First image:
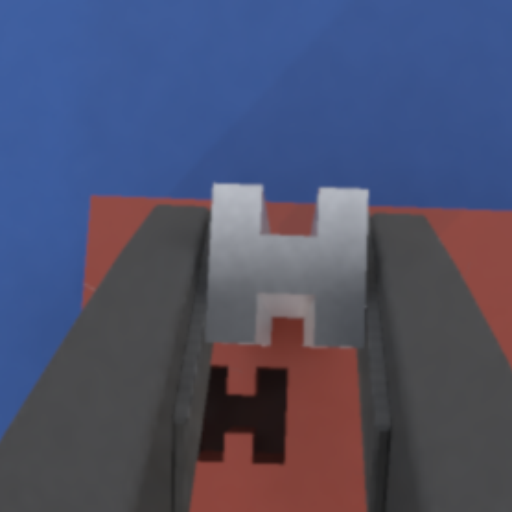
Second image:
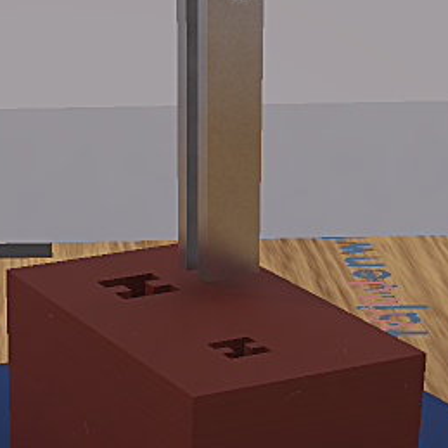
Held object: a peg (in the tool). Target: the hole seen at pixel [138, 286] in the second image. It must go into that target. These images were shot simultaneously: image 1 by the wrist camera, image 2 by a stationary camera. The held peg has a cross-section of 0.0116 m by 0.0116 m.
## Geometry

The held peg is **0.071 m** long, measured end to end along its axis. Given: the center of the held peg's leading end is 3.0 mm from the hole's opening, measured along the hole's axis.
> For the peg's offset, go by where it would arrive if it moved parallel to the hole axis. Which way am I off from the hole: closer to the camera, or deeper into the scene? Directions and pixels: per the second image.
Deeper into the scene.

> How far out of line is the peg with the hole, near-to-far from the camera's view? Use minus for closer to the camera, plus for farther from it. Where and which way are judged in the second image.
+2.0 mm

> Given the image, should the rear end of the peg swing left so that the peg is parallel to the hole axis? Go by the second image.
No

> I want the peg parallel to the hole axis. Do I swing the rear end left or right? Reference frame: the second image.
Right

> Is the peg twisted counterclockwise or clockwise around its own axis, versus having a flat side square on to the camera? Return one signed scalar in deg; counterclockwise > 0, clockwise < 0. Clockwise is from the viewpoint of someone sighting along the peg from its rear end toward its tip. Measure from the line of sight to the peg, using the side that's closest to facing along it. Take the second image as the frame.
30
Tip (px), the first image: (288, 300)
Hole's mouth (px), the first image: (239, 414)
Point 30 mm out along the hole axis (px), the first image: (229, 421)
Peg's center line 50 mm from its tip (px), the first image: (288, 280)
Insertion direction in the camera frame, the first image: [-0.02, 0.25, 0.97]
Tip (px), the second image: (218, 268)
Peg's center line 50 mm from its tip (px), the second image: (219, 4)
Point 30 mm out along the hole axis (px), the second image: (140, 132)
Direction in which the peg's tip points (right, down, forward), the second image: [0.04, 0.88, 0.46]
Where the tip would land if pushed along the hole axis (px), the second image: (217, 283)
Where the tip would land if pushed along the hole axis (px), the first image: (288, 302)

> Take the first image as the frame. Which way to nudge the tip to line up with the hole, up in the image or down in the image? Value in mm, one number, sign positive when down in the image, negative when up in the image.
14.4

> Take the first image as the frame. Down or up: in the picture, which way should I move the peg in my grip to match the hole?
down

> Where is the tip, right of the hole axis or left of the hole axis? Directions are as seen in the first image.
Right

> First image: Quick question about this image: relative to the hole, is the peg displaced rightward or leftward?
It's displaced rightward.
